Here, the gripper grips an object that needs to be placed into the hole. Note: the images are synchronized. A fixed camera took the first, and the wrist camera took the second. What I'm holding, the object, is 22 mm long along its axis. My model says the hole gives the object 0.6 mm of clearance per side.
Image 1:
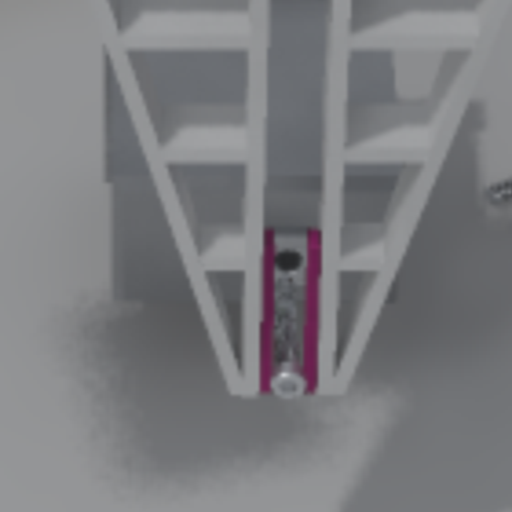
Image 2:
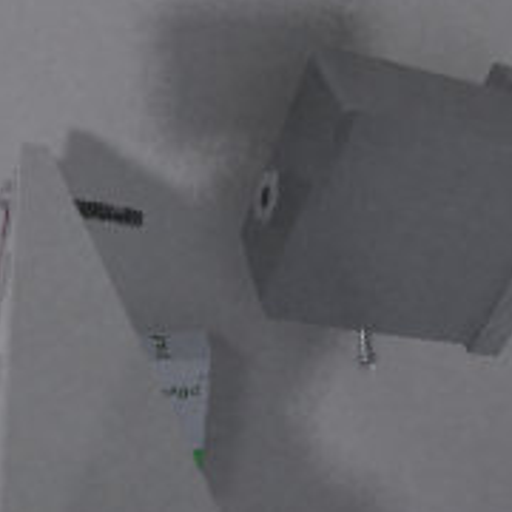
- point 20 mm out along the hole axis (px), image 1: (292, 351)
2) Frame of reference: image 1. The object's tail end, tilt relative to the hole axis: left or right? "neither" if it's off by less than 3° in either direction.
neither
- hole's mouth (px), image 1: (288, 261)
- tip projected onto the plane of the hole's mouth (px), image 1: (278, 169)
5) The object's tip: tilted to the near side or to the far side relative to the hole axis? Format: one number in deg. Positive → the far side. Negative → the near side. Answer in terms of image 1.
0
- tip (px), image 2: (141, 219)
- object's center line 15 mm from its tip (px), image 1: (286, 352)
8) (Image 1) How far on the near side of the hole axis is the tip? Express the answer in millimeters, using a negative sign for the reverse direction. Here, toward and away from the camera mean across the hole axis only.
17.4
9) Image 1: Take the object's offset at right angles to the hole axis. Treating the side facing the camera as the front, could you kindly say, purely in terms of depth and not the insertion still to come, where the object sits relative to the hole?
In front of it
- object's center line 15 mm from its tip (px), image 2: (46, 202)
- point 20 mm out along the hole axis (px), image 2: (156, 175)
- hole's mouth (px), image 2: (264, 196)
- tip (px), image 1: (283, 281)
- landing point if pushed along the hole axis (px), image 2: (289, 245)
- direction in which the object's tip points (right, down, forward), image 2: [0.97, 0.20, 0.13]
